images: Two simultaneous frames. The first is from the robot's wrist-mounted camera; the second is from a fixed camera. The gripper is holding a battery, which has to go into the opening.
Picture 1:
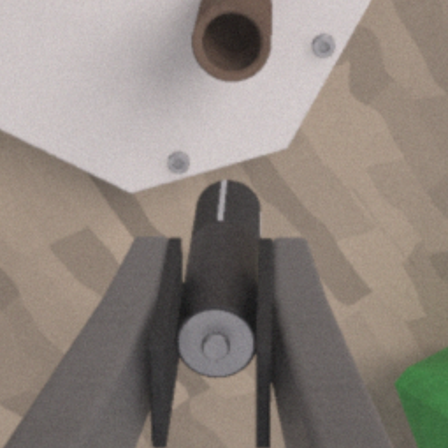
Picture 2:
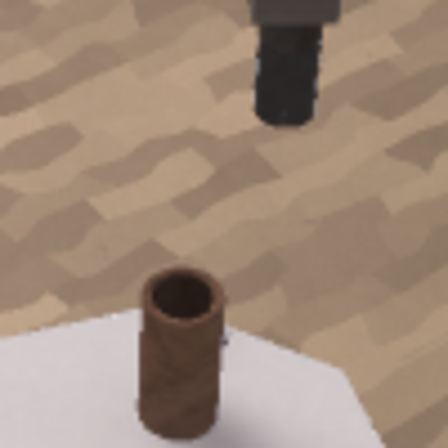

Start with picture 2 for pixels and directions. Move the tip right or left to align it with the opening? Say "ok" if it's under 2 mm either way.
left
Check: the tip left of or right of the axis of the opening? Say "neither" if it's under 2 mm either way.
right
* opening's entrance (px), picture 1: (231, 43)
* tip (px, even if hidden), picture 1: (228, 209)
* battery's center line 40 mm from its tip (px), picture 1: (217, 328)
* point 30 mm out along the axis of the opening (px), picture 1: (225, 90)
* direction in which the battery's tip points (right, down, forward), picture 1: [0.01, -0.46, 0.89]
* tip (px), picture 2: (284, 109)
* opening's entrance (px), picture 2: (183, 295)
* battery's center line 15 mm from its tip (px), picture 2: (289, 41)
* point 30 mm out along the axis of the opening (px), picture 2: (189, 173)
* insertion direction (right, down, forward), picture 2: [0.05, 0.77, 0.64]
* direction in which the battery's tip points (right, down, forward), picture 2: [0.05, 0.77, 0.64]
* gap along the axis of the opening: 44.1 mm
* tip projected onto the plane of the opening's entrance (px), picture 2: (268, 292)
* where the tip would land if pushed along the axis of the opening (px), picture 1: (236, 122)
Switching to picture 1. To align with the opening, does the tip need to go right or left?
left
